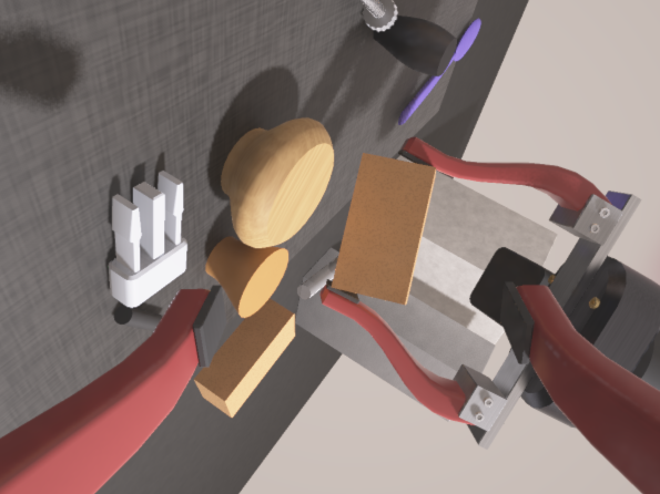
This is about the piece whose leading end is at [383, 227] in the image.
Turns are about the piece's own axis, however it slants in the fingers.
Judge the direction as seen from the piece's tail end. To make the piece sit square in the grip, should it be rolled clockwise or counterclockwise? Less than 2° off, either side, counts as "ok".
counterclockwise
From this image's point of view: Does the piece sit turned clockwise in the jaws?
no
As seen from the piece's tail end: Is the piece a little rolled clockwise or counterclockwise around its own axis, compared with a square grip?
clockwise
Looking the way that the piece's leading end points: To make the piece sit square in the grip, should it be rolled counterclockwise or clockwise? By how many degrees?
counterclockwise, 17°
